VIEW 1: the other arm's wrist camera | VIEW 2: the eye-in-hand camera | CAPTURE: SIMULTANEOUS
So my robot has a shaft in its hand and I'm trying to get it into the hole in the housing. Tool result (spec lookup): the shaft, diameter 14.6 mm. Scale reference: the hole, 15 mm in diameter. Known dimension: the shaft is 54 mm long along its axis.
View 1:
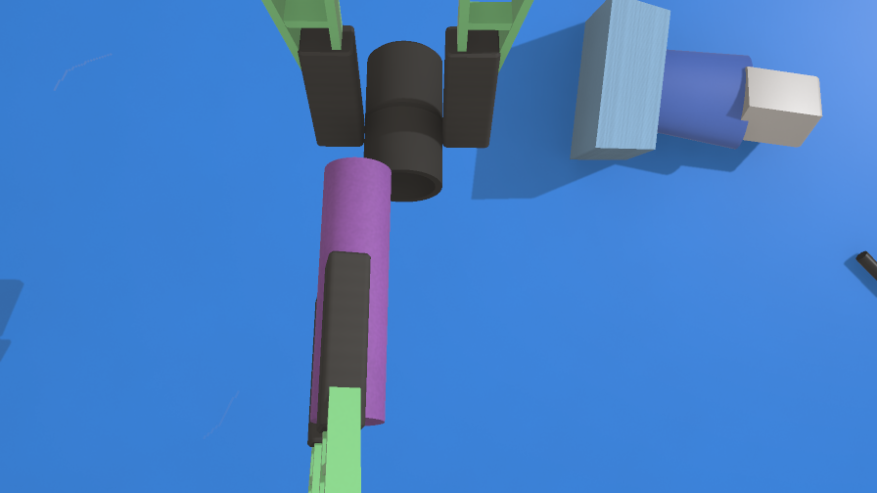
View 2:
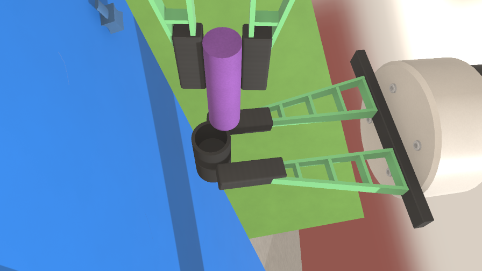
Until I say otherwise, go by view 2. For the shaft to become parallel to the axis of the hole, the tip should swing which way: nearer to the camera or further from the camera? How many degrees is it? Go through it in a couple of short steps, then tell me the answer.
Tip at [224, 117]
50 mm back along its center line: [222, 49]
If it were straight, that would be at [222, 49]
The difference has a component of 0.1 px further from the camera
At about 2.13 px/mm, that's 0.1 / 2.13 = 0.0 mm
Its rear end leans asin(0.0 / 50) = 0° that way
=> 0°

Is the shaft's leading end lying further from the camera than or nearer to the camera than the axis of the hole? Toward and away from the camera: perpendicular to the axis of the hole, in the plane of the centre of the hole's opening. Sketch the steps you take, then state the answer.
View 2: tip at [224, 117], hole at [211, 137]
View 1: tip at [357, 171], hole at [402, 186]
Let g be the gap along the axis, d the offset away from view 2's camera, and s the offset to the right in view 2
s ≈ 6.8 mm
In view 2 it looks 9.0 mm out along the axis: 0.47 g + 0.88 d - 0.03 s = 9.0
In view 1 it looks -3.0 mm out along the axis: 0.91 g - 0.03 d - 0.41 s = -3.0
Solving: g = 0.1 mm, d = 10.4 mm
=> Further
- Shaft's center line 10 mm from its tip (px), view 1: [356, 214]
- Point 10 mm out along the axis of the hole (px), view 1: [401, 227]
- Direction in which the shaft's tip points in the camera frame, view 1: [0.00, -0.94, 0.34]
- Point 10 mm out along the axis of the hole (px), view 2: [210, 127]
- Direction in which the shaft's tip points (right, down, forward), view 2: [-0.02, 0.47, 0.88]
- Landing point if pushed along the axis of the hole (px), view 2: [224, 117]
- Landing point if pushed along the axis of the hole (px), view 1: [358, 171]
